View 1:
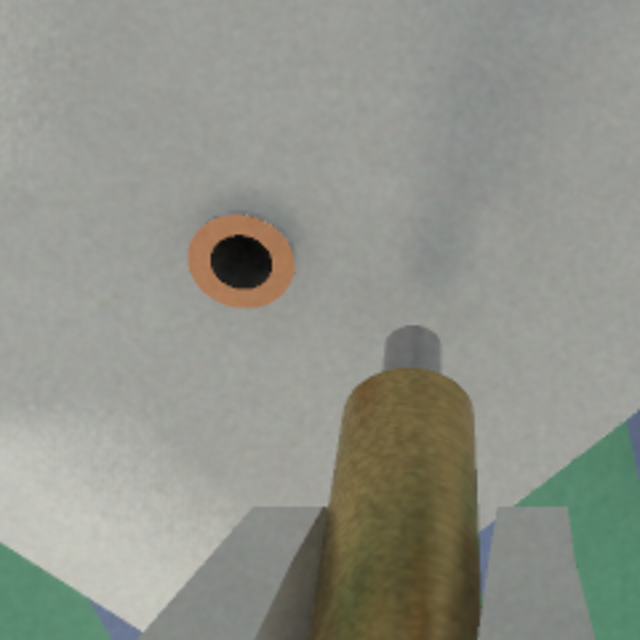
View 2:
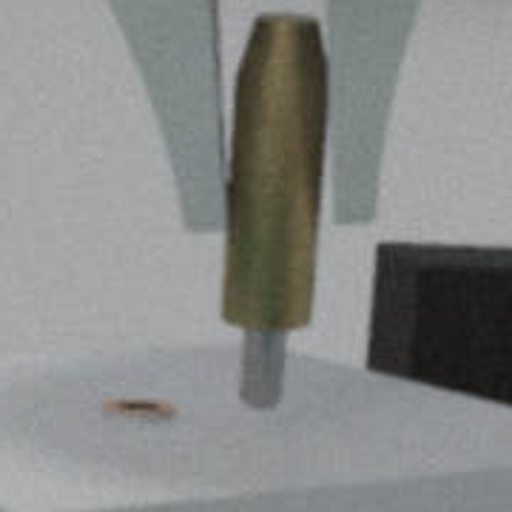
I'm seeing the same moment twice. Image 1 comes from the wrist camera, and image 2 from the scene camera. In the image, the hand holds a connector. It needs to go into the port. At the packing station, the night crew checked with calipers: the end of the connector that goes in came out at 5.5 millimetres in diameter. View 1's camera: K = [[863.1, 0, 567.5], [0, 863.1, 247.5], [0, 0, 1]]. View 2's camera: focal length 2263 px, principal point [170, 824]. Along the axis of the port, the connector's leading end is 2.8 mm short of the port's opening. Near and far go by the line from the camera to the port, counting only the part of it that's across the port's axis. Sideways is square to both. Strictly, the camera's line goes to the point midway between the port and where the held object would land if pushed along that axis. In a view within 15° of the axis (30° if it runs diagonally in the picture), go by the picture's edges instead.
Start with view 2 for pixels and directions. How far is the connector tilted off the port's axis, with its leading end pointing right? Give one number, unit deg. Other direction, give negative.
0
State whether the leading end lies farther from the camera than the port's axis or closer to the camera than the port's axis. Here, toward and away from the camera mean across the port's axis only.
closer
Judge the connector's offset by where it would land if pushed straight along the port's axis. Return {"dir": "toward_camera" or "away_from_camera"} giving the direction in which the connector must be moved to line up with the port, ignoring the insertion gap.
{"dir": "away_from_camera"}
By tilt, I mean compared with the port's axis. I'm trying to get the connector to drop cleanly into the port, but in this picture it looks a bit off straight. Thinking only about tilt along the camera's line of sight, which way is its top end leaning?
Toward the camera
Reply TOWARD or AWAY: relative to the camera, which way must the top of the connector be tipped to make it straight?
AWAY
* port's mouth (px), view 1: [241, 262]
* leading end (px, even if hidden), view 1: [413, 343]
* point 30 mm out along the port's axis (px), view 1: [134, 451]
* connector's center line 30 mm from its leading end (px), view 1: [398, 606]
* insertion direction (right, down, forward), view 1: [-0.12, -0.39, 0.91]
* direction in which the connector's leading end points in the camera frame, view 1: [-0.12, -0.51, 0.85]
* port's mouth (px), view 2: [139, 406]
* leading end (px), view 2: [259, 404]
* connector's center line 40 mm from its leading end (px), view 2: [283, 75]
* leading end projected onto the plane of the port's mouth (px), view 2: [258, 426]
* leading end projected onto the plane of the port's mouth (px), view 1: [414, 329]
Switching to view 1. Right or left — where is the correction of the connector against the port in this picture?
Left
